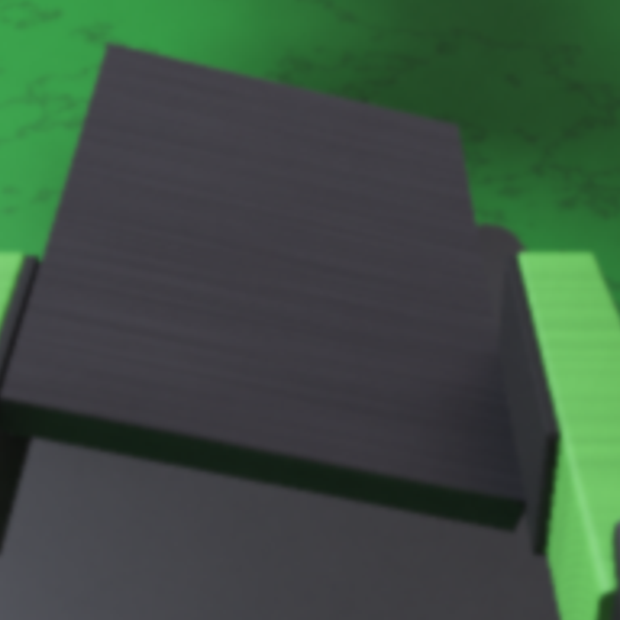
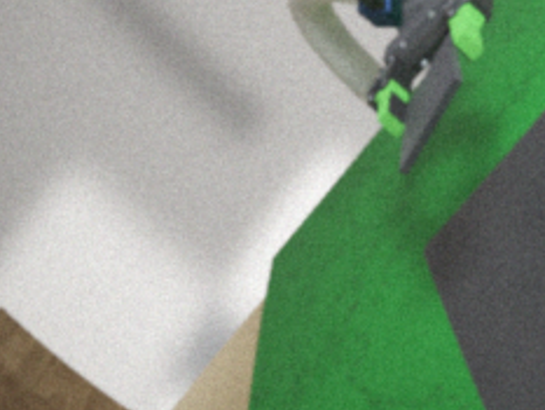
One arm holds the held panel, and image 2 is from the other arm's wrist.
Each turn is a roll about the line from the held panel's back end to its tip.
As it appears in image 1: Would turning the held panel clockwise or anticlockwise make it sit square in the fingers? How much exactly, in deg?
Anticlockwise, 15 degrees
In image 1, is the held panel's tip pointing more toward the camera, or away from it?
Away
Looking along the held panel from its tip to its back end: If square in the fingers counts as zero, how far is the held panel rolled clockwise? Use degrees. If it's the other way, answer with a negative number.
-15
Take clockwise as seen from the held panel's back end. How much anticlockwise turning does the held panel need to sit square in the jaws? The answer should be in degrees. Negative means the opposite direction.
15
